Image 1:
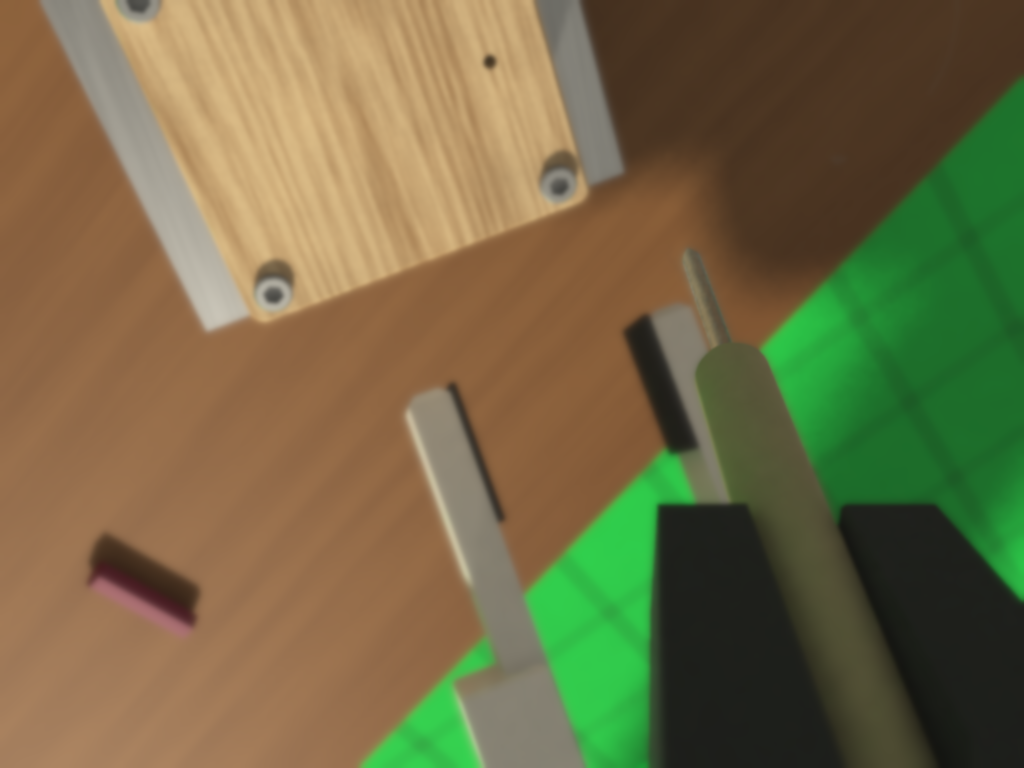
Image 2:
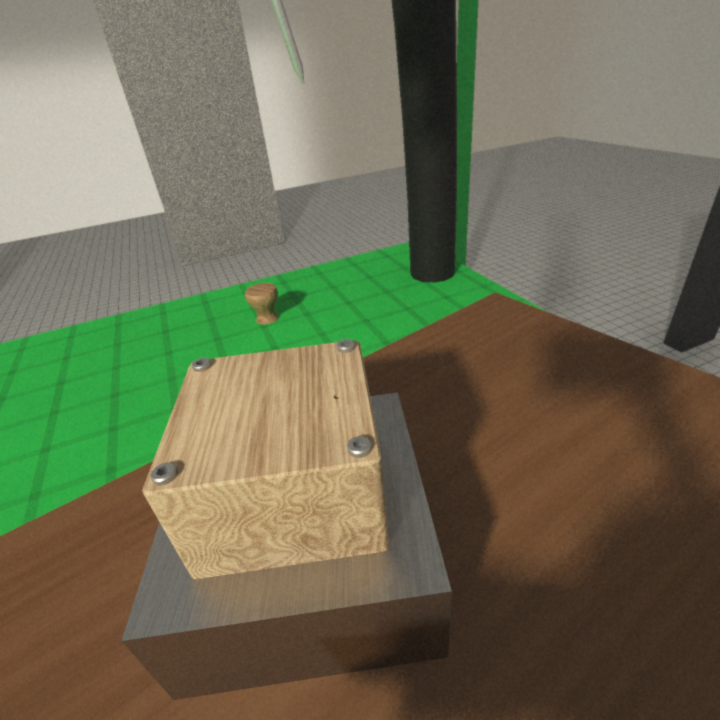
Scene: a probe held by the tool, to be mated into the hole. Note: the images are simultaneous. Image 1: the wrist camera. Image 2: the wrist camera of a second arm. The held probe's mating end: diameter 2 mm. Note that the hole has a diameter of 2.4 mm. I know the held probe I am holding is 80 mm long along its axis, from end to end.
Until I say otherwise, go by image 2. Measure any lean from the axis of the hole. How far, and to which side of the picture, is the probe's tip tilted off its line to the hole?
12.1° to the right

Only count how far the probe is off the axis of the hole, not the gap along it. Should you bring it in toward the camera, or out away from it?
Out away from it

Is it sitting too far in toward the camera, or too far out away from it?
Too far in toward the camera

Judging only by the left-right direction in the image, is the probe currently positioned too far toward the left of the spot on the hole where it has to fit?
No

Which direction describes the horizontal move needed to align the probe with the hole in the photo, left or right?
Left

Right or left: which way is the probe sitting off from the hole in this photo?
right

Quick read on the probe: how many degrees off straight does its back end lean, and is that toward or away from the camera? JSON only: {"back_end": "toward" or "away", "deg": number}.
{"back_end": "away", "deg": 5.1}

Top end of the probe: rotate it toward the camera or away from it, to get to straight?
Toward
